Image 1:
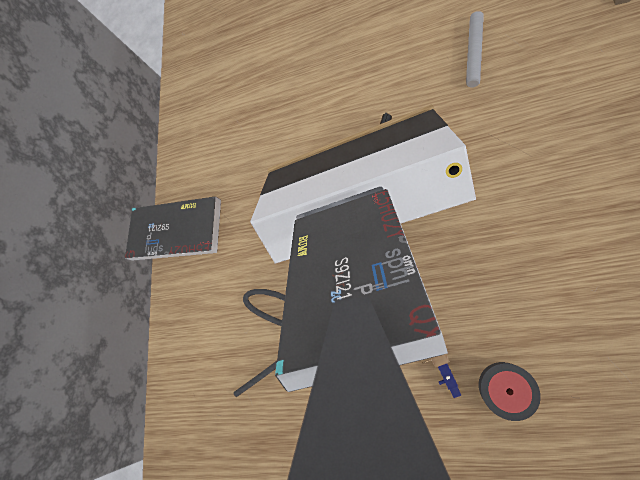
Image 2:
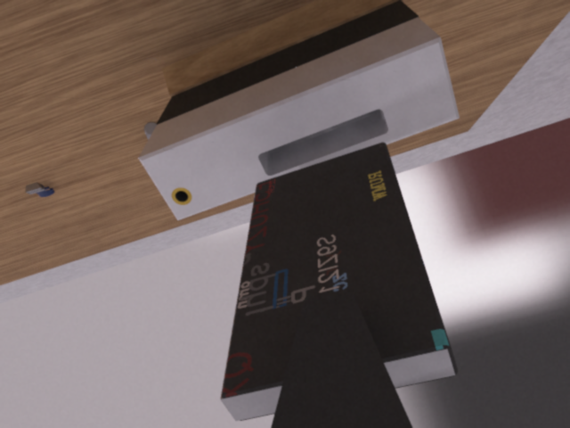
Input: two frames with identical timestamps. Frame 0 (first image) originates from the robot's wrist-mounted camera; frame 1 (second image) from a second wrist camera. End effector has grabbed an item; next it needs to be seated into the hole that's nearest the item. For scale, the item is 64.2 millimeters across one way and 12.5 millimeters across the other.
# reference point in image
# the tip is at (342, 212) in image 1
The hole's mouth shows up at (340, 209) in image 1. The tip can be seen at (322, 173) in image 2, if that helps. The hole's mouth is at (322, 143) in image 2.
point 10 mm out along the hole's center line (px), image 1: (340, 216)
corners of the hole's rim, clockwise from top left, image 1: (295, 215), (382, 185), (388, 202), (302, 230)
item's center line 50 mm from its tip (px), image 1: (347, 256)
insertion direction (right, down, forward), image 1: [0.04, -0.55, 0.84]
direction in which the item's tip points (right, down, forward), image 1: [0.00, -0.54, 0.84]
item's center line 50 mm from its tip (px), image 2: (326, 234)
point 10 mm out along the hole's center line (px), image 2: (323, 152)
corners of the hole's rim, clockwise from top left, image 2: (256, 155), (381, 107), (389, 132), (267, 177)
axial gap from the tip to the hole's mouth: 17.8 mm
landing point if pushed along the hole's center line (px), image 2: (320, 157)
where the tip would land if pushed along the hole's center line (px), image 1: (341, 199)

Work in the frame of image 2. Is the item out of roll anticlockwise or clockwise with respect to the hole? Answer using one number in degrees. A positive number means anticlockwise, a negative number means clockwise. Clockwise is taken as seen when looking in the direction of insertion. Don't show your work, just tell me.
-1

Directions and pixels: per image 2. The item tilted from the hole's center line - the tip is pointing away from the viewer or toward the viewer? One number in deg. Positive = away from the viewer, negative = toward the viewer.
0

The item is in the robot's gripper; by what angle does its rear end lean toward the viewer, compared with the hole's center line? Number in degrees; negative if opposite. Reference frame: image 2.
0

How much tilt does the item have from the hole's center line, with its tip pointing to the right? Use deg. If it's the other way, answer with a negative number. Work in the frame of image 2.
2

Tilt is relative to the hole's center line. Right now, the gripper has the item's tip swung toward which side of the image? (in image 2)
Right

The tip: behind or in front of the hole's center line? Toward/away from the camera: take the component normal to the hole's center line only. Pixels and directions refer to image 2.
behind

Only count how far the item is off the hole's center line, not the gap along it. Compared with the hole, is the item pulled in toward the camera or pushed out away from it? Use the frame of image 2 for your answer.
Pushed out

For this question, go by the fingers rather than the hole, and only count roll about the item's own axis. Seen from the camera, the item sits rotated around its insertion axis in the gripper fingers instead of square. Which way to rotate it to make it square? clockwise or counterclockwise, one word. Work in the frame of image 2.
clockwise

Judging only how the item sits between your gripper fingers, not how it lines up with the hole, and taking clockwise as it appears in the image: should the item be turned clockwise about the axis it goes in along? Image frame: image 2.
Yes

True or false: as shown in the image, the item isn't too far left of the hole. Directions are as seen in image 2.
False
